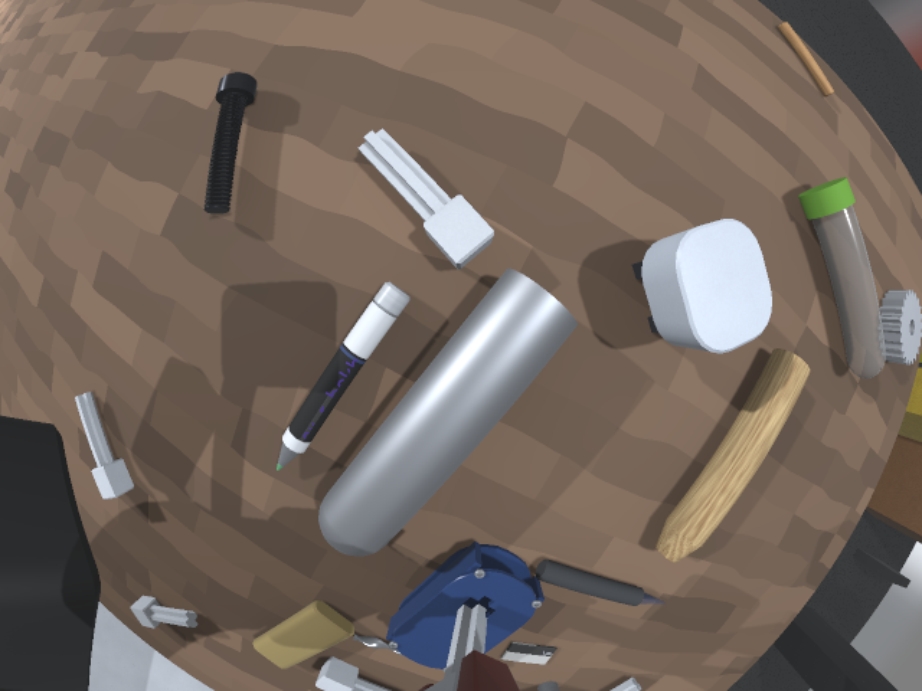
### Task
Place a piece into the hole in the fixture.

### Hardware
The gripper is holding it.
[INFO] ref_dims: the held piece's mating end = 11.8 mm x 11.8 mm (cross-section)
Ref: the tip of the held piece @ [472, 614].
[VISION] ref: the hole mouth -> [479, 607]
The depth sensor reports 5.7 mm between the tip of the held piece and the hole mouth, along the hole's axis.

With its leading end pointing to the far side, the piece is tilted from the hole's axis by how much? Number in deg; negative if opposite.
5
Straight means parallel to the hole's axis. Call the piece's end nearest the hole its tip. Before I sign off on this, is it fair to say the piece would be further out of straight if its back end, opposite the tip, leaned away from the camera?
No
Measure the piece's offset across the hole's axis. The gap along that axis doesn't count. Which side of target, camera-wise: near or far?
Near.
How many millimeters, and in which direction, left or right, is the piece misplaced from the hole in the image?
2.7 mm, left
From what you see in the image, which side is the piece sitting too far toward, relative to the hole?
The left
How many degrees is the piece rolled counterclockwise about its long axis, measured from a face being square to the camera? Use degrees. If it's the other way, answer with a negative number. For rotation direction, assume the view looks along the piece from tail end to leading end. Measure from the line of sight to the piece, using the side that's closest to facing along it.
-34
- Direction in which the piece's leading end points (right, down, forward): [0.11, 0.00, 0.99]
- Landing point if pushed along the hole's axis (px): [472, 604]
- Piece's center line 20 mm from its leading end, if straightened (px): [473, 650]
